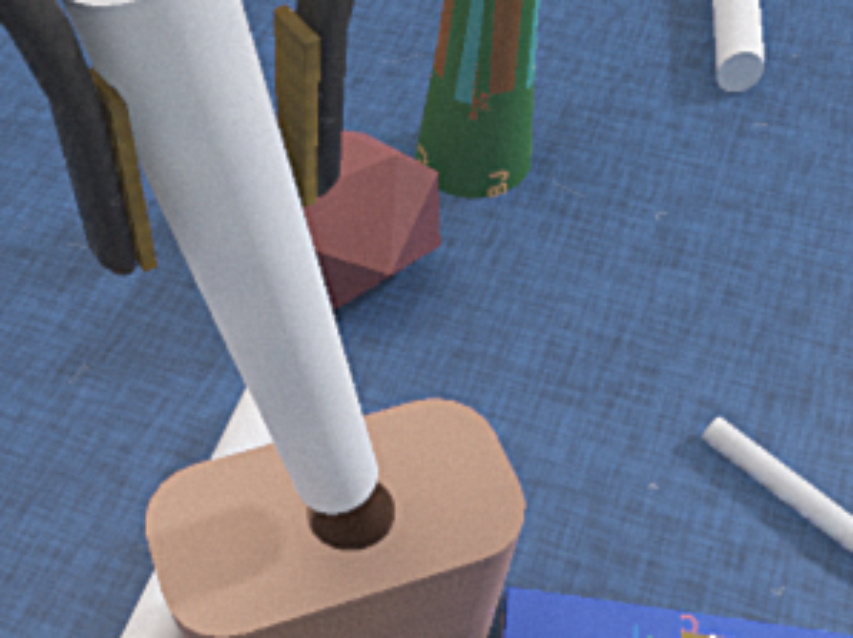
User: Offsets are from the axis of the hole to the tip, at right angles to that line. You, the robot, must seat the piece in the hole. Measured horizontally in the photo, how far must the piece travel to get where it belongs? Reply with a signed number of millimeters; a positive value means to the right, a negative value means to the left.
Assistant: +2.0 mm
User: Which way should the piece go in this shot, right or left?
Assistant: It should go right.
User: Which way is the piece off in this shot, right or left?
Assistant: It's off to the left.
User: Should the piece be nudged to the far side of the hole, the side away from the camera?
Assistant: No
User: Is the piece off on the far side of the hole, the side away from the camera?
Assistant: Yes
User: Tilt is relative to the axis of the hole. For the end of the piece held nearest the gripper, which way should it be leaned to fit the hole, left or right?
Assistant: right
